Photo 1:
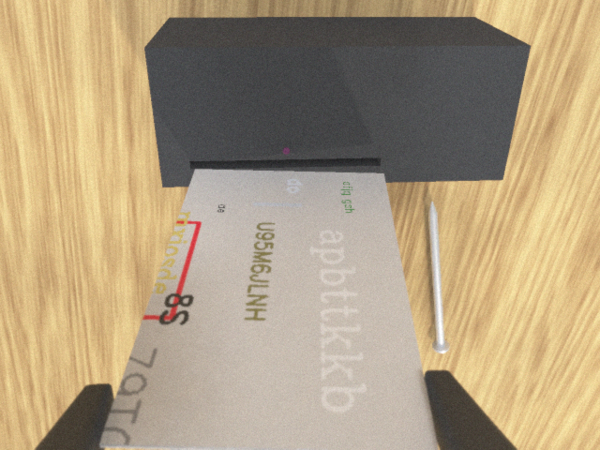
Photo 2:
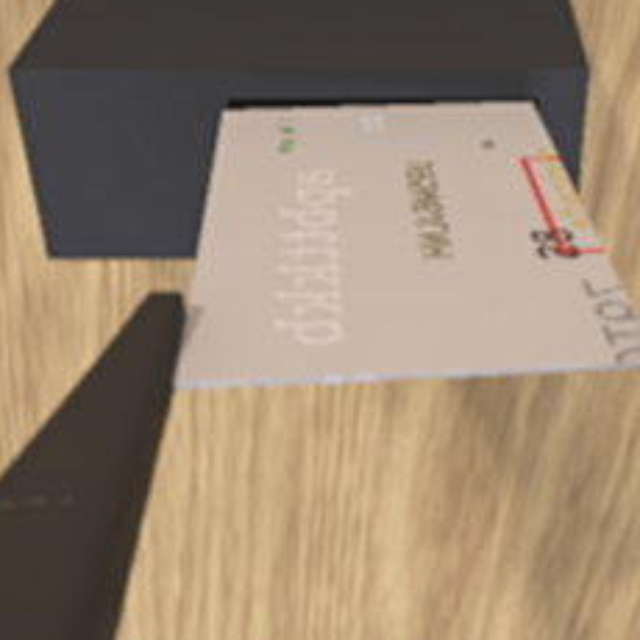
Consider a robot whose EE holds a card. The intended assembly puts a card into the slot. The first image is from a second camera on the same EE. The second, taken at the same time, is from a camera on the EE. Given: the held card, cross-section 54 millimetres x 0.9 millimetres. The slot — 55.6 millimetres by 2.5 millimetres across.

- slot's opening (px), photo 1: (286, 163)
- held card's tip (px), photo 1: (289, 172)
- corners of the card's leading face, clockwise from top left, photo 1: (200, 168), (379, 172), (378, 175), (200, 171)
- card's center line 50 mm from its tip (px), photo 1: (280, 293)
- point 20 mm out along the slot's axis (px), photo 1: (289, 194)
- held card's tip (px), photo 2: (378, 108)
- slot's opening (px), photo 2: (383, 105)
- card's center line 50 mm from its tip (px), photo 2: (398, 233)
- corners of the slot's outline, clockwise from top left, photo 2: (227, 98), (539, 98), (538, 111), (228, 111)
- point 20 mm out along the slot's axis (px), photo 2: (380, 159)
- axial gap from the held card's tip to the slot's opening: 3.6 mm
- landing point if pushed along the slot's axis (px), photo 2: (379, 99)
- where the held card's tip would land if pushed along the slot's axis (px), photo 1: (288, 166)

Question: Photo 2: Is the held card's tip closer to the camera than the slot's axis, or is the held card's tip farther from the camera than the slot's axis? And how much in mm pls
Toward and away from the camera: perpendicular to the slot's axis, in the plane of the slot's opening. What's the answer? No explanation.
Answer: closer, 1.0 mm

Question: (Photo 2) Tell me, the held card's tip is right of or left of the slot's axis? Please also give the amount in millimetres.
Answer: left, 0.8 mm

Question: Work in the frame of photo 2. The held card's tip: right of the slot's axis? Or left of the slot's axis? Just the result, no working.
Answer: left

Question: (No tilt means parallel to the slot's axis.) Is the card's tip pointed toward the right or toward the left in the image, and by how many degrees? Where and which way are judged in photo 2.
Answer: Toward the left, 4.4°

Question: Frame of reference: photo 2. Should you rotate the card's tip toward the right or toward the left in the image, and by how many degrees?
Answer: Toward the right, 4.4°

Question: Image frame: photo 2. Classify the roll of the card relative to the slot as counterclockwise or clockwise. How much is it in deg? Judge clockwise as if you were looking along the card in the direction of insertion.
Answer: clockwise, 0.2 degrees

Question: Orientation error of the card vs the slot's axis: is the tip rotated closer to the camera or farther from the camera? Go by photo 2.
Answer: farther
